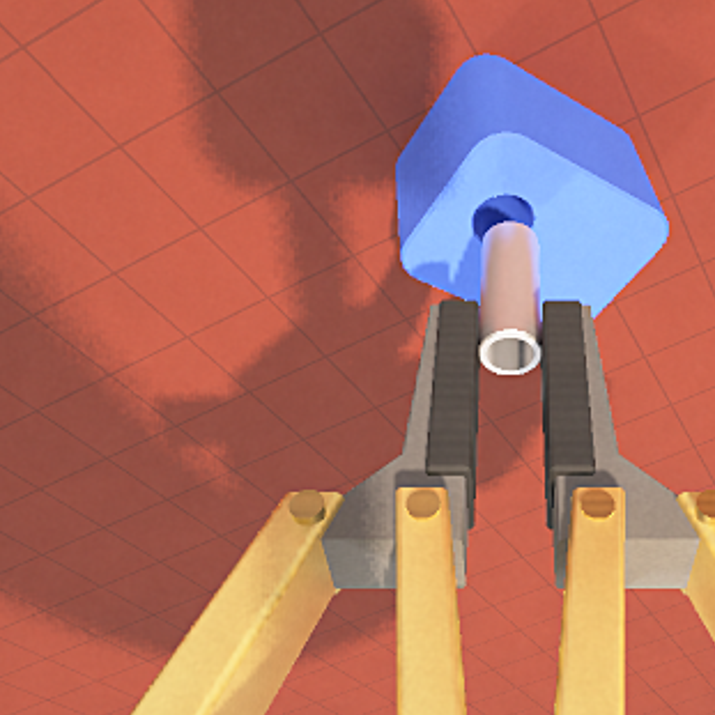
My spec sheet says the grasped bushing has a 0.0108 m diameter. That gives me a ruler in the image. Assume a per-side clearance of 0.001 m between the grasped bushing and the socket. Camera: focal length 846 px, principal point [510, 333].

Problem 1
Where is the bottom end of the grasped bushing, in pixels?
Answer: [510, 244]

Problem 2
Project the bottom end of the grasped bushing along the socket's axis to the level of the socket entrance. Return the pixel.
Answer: [502, 209]

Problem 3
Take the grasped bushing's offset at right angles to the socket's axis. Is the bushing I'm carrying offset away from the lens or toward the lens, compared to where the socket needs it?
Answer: It's offset toward the lens.

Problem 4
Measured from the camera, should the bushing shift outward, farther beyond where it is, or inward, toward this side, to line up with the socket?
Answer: Outward

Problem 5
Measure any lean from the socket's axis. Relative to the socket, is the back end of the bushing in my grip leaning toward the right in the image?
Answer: No

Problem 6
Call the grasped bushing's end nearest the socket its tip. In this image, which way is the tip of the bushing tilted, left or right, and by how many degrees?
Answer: Right, 8 degrees

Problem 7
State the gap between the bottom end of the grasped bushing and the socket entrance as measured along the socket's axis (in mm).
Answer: 11.7

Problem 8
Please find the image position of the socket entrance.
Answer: [503, 221]

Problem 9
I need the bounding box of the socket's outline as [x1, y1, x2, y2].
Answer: [472, 196, 534, 246]

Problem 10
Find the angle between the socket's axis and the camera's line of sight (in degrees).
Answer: 37

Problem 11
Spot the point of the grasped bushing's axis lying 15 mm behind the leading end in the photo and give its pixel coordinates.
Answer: [510, 296]

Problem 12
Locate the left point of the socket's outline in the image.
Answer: [473, 228]
